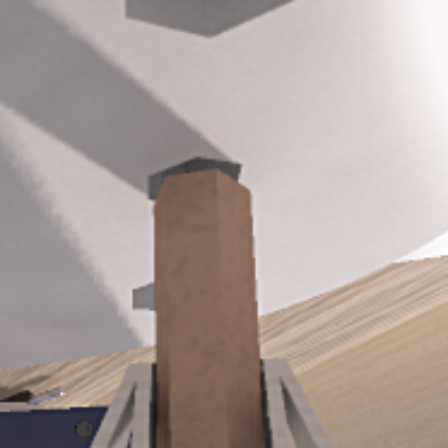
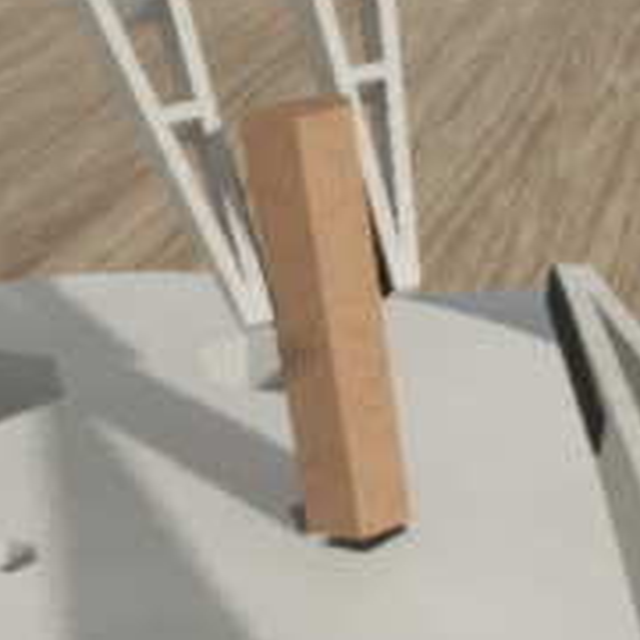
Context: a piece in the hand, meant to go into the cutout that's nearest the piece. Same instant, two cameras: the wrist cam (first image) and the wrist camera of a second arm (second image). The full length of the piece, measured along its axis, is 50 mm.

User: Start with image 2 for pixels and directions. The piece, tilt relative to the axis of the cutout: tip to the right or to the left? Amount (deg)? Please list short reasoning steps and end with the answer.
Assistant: Tip at x=359, y=514
50 mm back along its center line: x=295, y=109
If it were straight, that would be at x=385, y=116
The difference has a component of 91.1 px to the left
At about 9.16 px/mm, that's 91.1 / 9.16 = 9.9 mm
Its back end leans asin(9.9 / 50) = 11° that way, so its tip points to the right
Answer: 11° right
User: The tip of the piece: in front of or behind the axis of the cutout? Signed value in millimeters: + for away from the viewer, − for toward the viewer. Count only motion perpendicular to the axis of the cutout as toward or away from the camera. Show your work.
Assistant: Image 2: tip at x=359, y=514, cutout at x=347, y=519
Image 1: tip at x=201, y=198, cutout at x=194, y=182
Let g be the gap along the axis, d the offset away from image 2's camera, and s the offset to the right in image 2
s ≈ 1.4 mm
In image 2 it looks 0.8 mm out along the axis: 0.85 g + 0.53 d = 0.8
In image 1 it looks 2.4 mm out along the axis: 0.9 g - 0.38 d + 0.19 s = 2.4
Solving: g = 1.8 mm, d = -1.4 mm
Answer: -1.4
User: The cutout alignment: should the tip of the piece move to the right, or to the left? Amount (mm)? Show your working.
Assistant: Tip at x=359, y=514, cutout at x=347, y=519
Gap along the axis ≈ 1.8 mm
Pushed straight in, it lands at x=358, y=526
Its miss has a component of 11.1 px to the right
Scale that way ≈ 8.14 px/mm
Offset = 11.1 / 8.14 = 1.4 mm
Answer: 1.4 mm left
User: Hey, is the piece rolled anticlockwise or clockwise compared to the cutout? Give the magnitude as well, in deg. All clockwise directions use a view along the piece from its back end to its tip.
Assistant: 14° clockwise
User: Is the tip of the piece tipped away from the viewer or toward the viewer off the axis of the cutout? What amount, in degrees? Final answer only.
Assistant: 7° toward
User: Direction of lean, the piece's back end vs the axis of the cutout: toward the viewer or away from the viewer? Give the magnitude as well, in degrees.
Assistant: 7° away
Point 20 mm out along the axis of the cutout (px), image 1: x=219, y=314
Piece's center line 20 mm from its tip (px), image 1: x=205, y=321
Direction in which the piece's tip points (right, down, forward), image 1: [-0.04, -0.93, 0.38]
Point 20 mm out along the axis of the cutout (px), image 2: x=356, y=375
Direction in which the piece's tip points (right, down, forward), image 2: [0.16, 0.93, 0.32]
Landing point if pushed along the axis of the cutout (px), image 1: x=199, y=186
